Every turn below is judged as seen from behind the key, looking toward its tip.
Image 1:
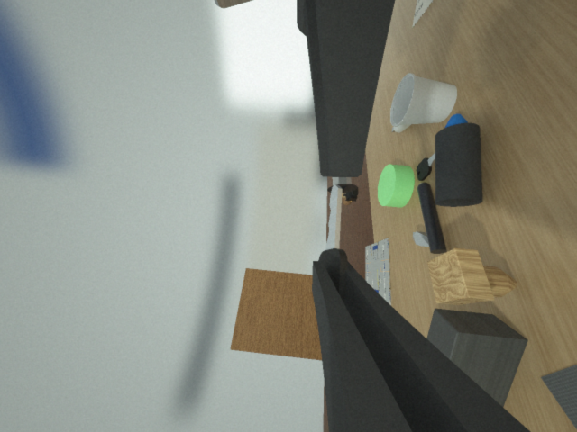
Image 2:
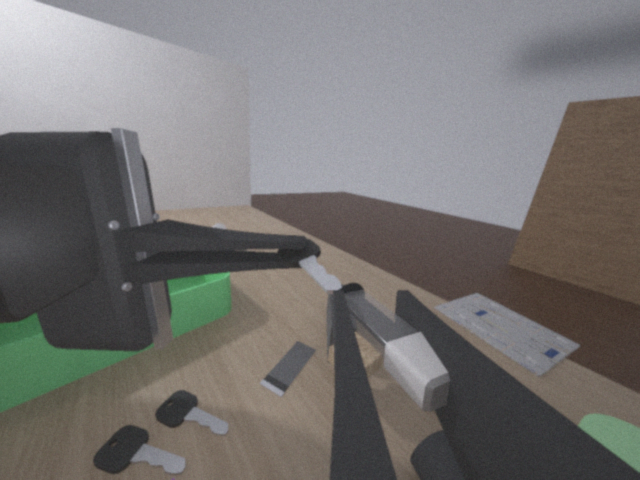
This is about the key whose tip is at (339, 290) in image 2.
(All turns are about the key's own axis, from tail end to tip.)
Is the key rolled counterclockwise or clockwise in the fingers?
clockwise
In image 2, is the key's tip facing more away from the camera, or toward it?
toward
